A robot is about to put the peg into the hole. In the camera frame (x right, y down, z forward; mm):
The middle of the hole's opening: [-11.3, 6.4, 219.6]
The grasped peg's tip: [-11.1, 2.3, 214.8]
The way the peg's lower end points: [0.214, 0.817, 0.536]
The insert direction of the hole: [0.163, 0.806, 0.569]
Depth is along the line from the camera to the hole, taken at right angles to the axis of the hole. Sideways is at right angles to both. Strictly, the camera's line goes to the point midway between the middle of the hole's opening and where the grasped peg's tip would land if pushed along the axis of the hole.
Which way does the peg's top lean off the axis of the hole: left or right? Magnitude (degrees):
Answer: 2.6° left

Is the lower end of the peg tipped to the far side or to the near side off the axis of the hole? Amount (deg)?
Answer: 2.5° to the near side

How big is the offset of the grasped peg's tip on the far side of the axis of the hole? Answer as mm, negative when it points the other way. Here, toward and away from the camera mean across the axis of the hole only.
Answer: -1.8

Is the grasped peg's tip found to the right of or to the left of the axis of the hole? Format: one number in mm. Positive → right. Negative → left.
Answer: 0.9
